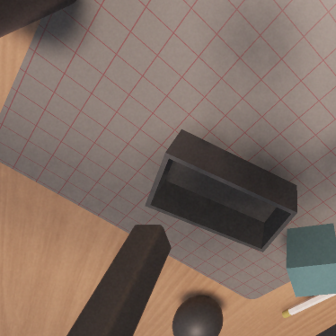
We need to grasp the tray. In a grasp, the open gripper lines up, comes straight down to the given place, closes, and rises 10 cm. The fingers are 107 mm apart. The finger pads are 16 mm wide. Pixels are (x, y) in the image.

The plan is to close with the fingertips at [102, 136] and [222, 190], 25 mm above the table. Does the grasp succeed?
Yes
